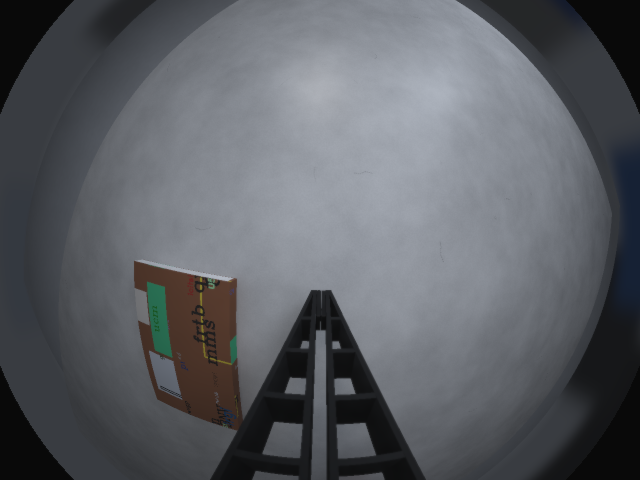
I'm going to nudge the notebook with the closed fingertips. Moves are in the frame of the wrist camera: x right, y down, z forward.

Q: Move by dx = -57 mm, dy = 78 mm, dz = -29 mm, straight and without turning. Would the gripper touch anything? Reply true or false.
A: false
